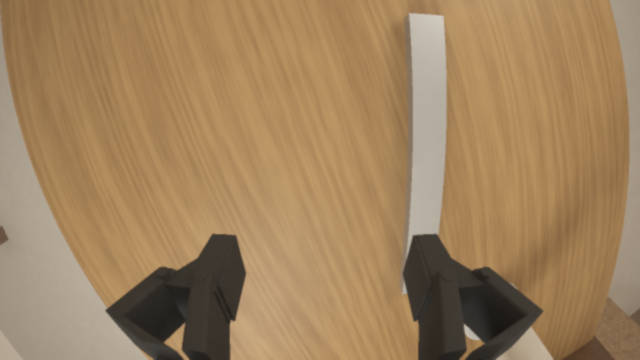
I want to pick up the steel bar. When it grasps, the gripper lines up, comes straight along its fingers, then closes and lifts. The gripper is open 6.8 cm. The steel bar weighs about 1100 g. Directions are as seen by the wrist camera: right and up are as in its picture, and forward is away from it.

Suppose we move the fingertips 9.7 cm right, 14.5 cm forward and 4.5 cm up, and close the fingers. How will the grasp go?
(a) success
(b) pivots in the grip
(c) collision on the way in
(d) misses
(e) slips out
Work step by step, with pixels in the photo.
Open fingertips: (391, 164) and (459, 165)
Their height above the table: 0.8 cm
Way in: clear.
The fingers overlap it by 1.2 cm from their tips.
Width at the pads: 3.2 cm
Once gripped, the pads press on it head-on.
Weight: about 1100 g
Center of mass: (425, 167)
The pads can hold that.
Answer: a

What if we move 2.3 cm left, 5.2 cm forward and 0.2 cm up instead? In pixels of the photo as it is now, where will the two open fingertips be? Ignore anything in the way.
(227, 229) and (342, 231)

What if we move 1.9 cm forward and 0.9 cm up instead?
(251, 225) and (396, 225)

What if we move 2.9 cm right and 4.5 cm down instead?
(311, 352) and (456, 341)

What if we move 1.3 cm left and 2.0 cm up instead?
(211, 205) and (378, 206)
